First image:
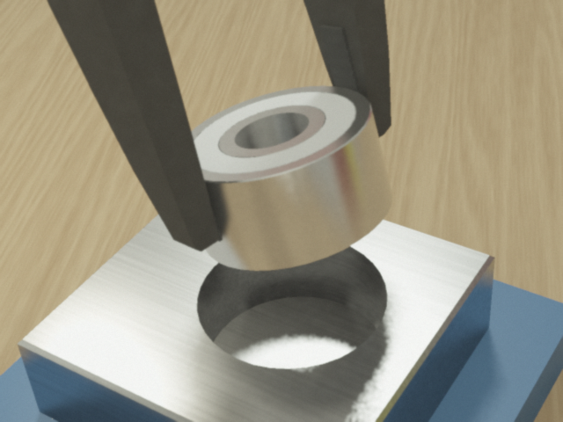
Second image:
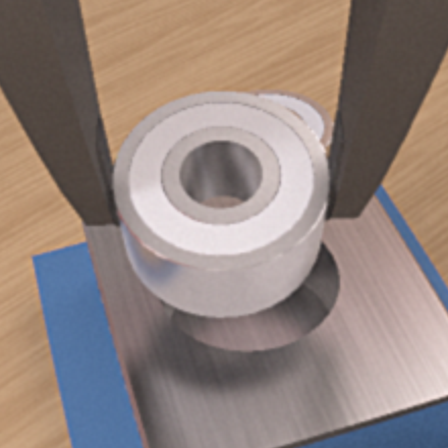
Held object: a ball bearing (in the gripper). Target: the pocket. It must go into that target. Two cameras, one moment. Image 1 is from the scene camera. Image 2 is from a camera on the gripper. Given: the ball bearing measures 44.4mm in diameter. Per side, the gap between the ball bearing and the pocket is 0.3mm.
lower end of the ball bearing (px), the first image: (296, 214)
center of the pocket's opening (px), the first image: (291, 296)
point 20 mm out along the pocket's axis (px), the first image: (286, 231)
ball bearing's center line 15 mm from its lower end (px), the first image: (279, 157)
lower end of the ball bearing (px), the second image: (222, 227)
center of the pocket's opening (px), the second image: (248, 277)
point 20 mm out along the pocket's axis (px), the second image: (246, 219)
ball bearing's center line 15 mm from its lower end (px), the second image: (221, 191)
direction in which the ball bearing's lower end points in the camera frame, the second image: [0.01, 0.36, 0.93]
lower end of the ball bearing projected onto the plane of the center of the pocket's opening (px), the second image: (226, 286)
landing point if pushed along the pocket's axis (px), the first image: (301, 279)
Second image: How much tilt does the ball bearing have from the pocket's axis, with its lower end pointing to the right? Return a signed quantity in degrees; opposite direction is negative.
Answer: -1
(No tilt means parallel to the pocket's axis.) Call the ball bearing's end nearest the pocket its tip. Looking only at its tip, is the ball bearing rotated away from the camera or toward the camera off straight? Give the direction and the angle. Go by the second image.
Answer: Away from the camera, 15°
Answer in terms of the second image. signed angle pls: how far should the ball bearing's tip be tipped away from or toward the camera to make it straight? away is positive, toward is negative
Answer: -15°
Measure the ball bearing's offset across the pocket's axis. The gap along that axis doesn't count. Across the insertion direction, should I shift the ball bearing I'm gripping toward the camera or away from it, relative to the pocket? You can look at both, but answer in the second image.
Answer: I should shift it away from the camera.
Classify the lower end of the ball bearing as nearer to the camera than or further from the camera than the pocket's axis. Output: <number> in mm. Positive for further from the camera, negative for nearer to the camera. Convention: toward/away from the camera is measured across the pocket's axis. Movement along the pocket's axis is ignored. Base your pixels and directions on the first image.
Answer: 5.5
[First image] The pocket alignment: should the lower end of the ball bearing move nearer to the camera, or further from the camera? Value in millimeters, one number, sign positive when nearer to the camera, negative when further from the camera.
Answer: 5.5
